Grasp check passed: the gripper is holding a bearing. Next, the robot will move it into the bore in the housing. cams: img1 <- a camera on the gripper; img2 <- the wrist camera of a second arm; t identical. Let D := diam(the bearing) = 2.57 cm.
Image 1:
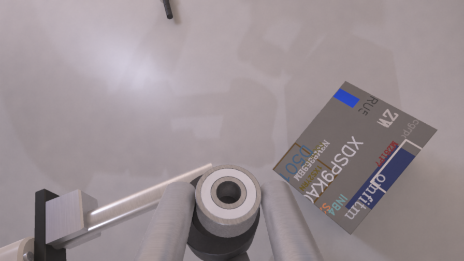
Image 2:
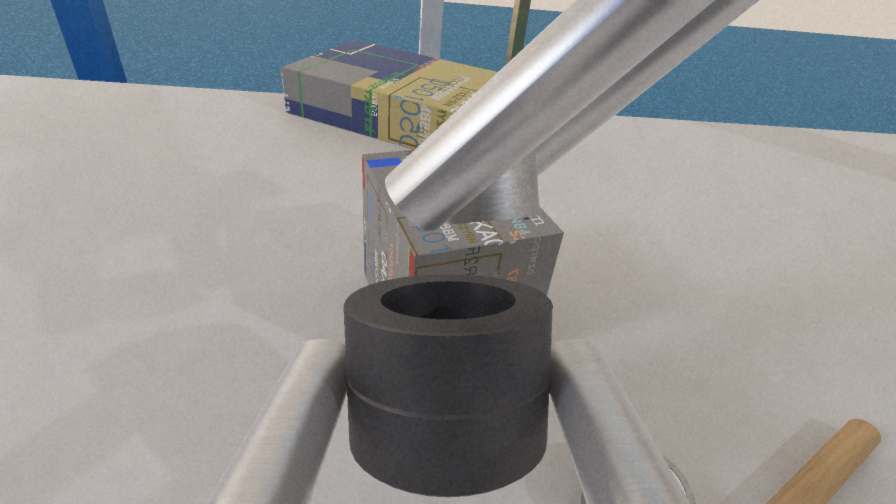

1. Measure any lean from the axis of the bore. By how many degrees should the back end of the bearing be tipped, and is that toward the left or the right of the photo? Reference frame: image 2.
5°, toward the right.
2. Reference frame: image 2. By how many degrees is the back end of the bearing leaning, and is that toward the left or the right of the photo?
5°, toward the left.
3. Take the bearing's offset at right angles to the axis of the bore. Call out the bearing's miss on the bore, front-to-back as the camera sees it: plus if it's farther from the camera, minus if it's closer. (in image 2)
+3 mm
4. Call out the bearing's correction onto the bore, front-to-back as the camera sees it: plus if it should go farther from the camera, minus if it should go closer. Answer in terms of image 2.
-3 mm
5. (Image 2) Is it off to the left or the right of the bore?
right
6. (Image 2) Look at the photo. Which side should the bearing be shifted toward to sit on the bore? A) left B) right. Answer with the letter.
A
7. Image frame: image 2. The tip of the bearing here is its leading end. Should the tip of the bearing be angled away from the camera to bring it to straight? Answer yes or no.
yes
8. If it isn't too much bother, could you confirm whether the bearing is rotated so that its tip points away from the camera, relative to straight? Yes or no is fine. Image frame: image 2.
No
